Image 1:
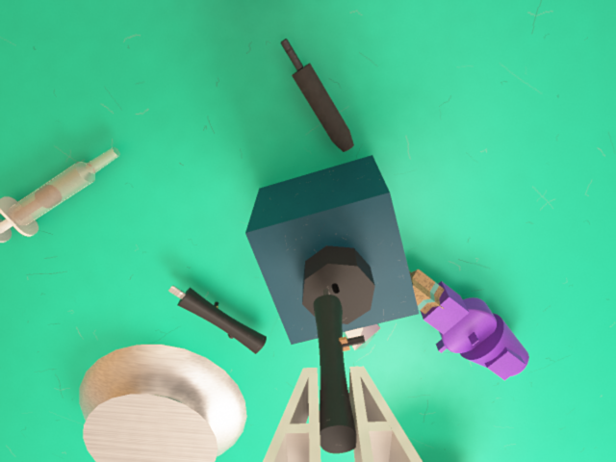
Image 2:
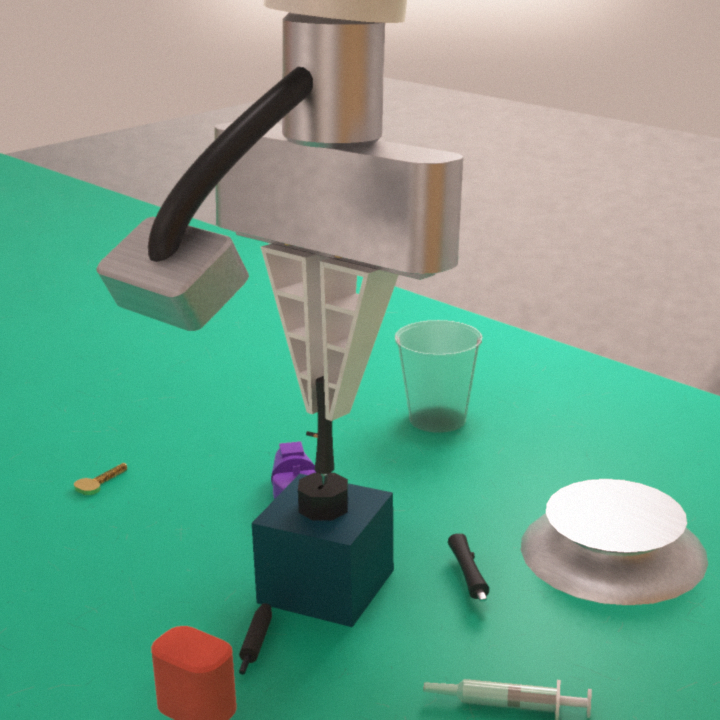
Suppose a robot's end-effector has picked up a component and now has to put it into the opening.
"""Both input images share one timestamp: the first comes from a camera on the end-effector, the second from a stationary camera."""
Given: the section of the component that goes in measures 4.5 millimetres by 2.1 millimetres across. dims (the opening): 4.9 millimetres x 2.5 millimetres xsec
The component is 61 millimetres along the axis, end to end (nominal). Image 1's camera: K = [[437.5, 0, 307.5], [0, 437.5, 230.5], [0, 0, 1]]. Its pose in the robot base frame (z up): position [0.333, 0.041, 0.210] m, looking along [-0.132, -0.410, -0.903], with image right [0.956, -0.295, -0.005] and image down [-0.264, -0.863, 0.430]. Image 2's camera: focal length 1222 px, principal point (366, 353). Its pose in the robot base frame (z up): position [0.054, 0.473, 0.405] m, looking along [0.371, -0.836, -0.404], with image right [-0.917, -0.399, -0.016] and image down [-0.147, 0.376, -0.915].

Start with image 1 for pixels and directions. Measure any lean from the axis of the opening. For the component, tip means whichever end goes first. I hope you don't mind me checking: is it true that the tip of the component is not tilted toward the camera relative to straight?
No

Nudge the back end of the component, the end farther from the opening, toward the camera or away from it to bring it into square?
Toward the camera

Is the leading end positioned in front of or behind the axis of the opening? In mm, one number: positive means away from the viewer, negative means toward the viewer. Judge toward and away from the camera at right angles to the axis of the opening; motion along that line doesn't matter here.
-1.0

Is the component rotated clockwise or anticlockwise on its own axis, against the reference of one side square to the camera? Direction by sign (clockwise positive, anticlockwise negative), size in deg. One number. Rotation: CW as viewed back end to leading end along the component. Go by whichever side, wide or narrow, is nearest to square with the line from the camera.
-10.5

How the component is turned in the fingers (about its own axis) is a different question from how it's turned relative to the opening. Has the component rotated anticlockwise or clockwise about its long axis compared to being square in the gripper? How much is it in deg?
Anticlockwise, 13.8 degrees

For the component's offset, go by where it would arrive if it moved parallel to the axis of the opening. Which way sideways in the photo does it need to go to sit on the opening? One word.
right
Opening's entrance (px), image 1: (335, 288)
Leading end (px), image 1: (326, 292)
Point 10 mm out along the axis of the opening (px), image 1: (336, 303)
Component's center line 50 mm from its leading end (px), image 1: (335, 404)
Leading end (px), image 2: (324, 483)
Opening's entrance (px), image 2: (320, 487)
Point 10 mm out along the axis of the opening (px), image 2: (320, 471)
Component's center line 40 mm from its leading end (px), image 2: (325, 415)
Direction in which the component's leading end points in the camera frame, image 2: [-0.02, 0.94, 0.34]
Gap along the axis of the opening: 4.0 mm
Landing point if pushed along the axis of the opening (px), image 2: (324, 489)
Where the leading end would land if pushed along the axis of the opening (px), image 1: (326, 286)

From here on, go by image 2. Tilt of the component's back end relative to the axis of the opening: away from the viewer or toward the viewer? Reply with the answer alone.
Away

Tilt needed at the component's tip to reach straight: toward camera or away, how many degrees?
Away, 4.0°
